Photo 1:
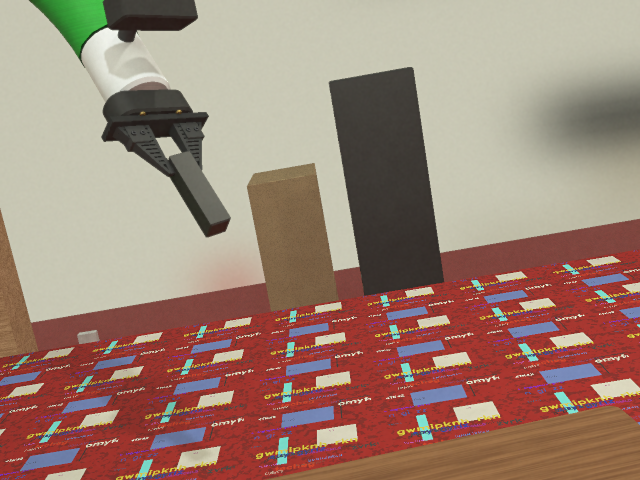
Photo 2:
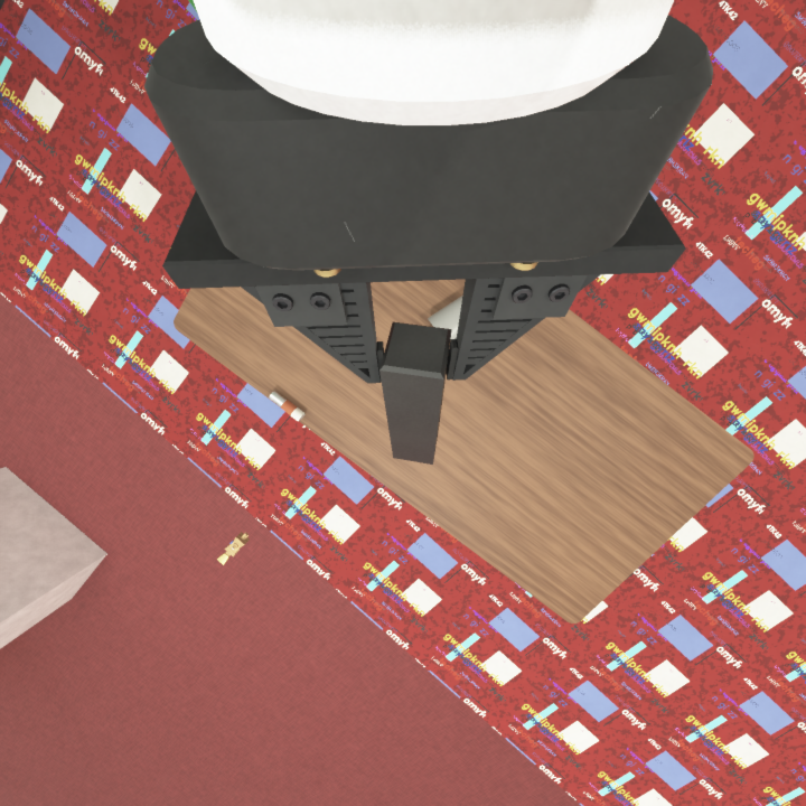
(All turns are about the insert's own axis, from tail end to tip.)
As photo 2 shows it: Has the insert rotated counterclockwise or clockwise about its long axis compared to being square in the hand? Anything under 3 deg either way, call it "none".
clockwise

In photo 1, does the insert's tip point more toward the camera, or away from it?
toward
